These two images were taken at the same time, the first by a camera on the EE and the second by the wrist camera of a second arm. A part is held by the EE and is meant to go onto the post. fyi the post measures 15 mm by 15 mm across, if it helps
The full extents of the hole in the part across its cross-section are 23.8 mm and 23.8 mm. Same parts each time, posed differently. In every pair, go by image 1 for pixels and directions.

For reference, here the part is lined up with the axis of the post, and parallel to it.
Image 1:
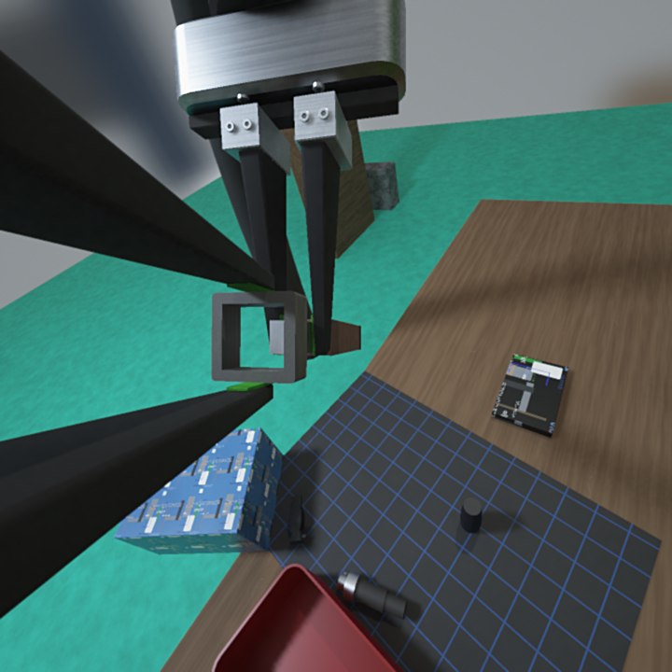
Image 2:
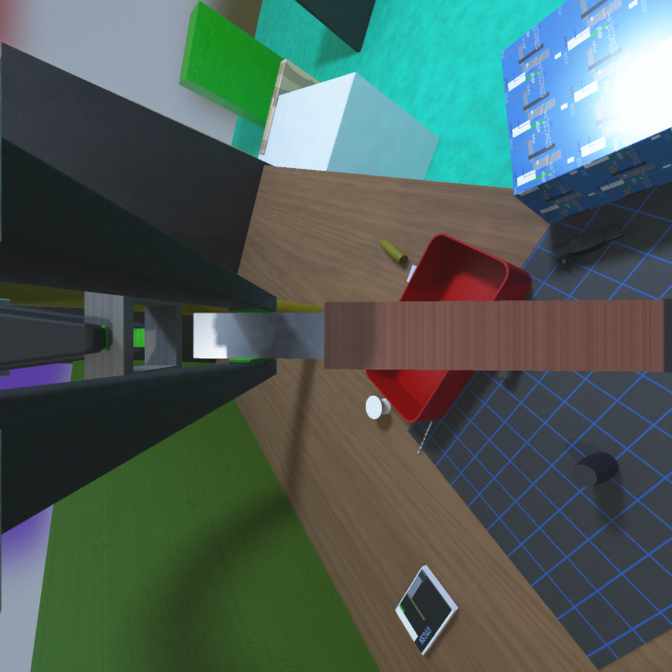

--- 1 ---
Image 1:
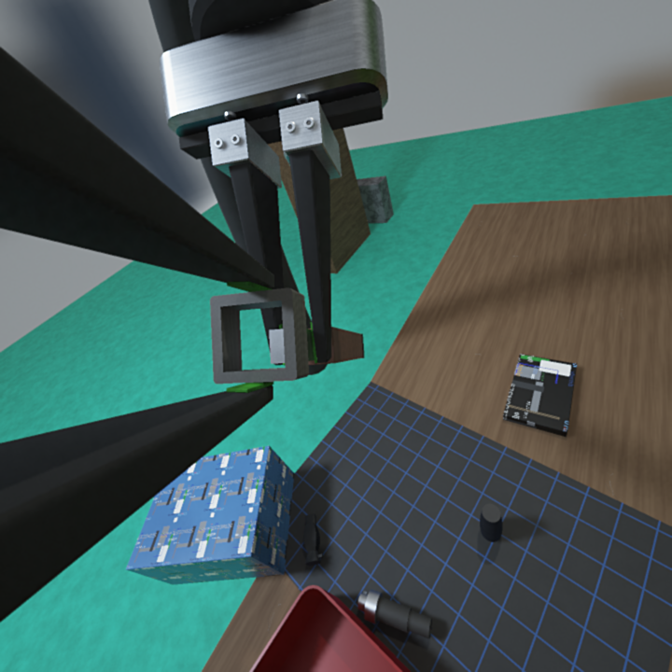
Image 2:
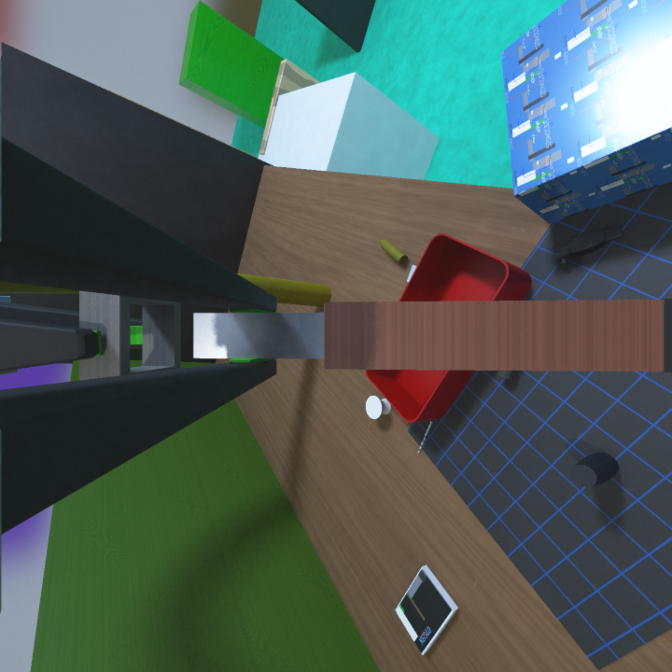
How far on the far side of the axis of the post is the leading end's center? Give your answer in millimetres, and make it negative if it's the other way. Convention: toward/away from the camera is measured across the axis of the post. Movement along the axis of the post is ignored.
0.3

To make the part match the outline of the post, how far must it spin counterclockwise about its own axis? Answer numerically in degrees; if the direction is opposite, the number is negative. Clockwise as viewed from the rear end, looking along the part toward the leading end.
0

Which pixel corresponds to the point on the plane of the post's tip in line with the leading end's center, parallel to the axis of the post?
[285, 339]

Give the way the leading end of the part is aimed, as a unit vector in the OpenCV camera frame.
[0.22, 0.04, 0.98]

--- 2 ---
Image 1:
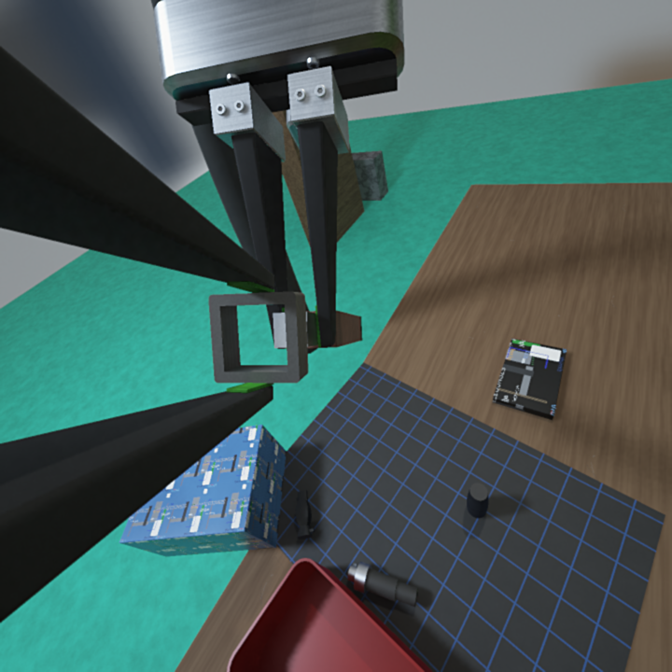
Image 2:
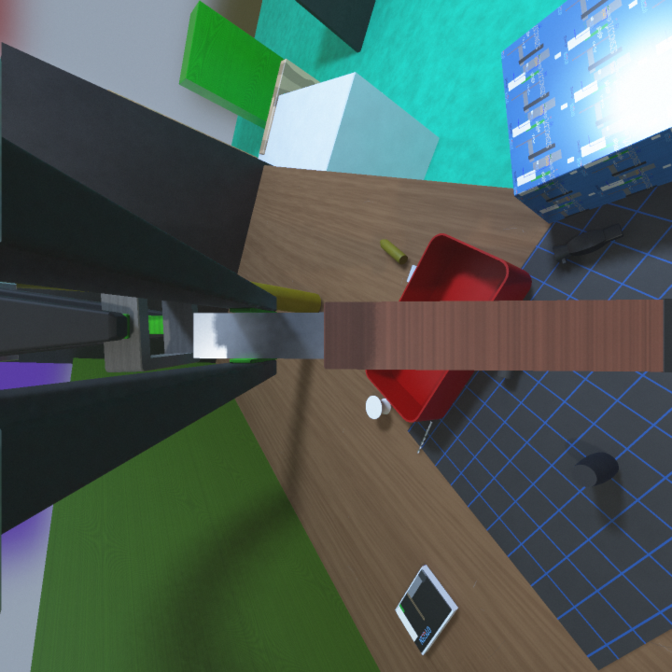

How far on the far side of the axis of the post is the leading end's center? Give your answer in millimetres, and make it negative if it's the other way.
4.7

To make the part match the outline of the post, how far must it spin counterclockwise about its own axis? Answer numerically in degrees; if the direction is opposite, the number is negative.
1

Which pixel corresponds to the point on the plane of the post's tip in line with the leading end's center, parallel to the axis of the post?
[280, 334]

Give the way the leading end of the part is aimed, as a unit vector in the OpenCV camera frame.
[0.14, -0.10, 0.99]
